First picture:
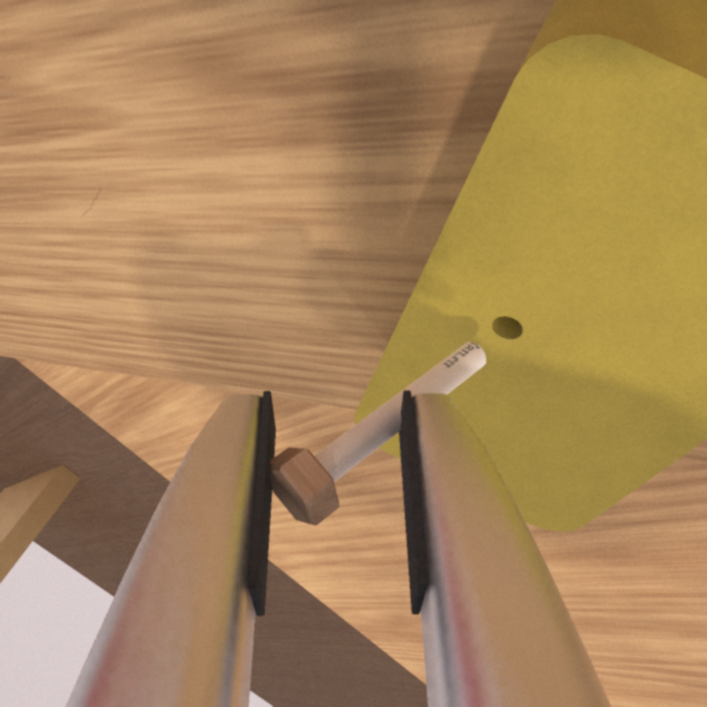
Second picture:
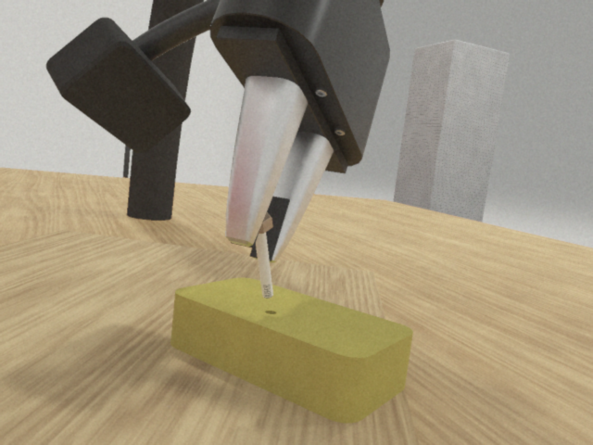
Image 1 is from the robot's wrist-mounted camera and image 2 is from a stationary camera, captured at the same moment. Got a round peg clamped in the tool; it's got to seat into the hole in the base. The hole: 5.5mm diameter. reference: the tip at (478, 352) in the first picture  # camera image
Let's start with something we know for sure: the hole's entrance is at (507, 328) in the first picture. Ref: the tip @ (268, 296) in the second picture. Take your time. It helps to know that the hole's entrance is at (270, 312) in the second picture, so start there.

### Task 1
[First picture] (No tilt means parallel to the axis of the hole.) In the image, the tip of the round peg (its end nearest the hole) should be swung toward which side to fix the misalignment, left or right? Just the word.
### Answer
left

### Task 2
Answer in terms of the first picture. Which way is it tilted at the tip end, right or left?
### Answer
right

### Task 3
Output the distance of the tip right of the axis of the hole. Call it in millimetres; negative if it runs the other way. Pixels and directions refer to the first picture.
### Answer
-3.2

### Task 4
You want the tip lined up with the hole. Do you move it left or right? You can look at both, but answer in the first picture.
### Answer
Right

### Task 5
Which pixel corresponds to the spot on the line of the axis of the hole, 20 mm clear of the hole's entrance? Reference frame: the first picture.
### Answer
(476, 413)

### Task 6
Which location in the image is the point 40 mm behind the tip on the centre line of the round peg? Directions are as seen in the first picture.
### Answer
(295, 490)

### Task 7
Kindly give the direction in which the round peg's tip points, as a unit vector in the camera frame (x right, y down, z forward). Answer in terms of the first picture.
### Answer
[0.74, -0.50, 0.45]

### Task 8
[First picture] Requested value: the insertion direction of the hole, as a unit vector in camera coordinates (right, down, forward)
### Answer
[0.39, -0.70, 0.59]

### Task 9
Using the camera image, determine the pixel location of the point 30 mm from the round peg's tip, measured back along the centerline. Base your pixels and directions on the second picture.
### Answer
(260, 240)

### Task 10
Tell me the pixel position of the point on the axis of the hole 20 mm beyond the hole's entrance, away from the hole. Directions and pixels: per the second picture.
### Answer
(275, 270)

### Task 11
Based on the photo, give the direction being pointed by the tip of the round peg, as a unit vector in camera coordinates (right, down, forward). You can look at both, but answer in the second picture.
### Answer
[0.07, 0.87, 0.49]

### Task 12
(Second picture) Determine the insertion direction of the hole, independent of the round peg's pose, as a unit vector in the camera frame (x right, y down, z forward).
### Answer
[-0.12, 0.99, 0.13]

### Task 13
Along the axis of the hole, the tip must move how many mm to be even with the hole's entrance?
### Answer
8.1 mm

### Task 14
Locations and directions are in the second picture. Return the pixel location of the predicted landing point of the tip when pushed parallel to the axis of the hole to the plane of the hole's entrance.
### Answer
(266, 313)

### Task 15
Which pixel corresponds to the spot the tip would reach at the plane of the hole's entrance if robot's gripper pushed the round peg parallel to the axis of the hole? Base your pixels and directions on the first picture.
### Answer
(490, 319)

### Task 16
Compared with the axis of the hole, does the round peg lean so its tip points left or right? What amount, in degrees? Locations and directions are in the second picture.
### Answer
Right, 11 degrees

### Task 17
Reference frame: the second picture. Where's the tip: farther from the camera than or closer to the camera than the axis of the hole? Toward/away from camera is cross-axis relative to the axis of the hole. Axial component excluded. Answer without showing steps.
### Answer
Closer

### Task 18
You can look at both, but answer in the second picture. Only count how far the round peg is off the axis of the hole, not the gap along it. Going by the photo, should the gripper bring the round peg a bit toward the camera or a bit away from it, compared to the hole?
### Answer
A bit away from the camera, 2.6 mm.
